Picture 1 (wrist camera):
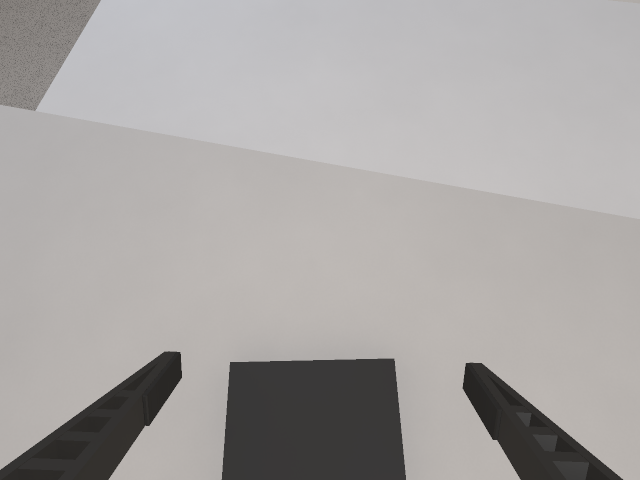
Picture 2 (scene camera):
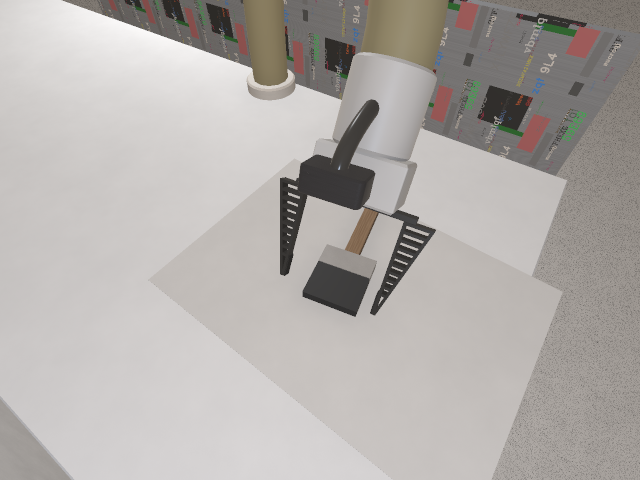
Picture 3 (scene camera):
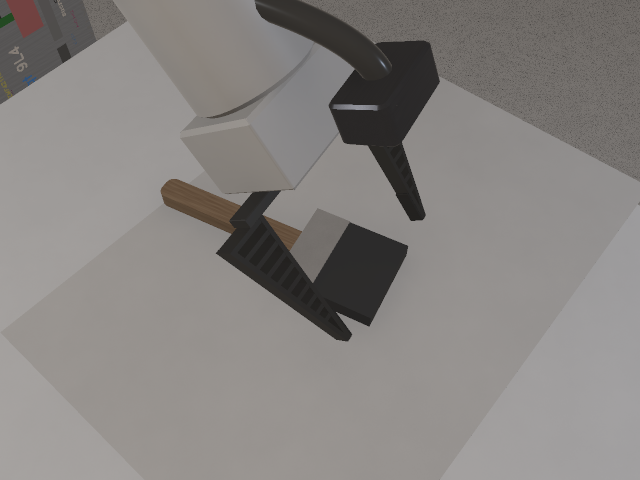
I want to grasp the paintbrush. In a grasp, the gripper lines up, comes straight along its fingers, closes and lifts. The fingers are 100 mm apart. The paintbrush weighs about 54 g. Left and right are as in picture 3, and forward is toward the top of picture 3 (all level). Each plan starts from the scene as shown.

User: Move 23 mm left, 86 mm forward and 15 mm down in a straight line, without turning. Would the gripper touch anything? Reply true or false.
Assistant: true

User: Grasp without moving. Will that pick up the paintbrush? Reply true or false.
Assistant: false

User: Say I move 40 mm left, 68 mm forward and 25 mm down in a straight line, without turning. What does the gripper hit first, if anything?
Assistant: The paintbrush

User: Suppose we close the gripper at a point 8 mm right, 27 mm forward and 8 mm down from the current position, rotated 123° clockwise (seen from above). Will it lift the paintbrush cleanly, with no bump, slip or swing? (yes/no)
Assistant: no

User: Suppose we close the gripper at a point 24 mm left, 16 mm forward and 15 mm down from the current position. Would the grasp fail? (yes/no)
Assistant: no

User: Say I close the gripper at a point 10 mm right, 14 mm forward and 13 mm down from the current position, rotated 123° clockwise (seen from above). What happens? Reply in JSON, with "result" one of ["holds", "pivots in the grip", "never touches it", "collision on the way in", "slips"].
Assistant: {"result": "slips"}

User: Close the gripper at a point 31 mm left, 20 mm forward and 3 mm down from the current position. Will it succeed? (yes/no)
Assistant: no

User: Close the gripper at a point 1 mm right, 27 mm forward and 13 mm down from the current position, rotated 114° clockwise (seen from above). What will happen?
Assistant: It slips out of the fingers as they lift.

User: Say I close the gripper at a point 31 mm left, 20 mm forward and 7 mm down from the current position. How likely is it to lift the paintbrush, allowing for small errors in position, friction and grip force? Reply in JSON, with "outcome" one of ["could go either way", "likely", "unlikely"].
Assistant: {"outcome": "unlikely"}
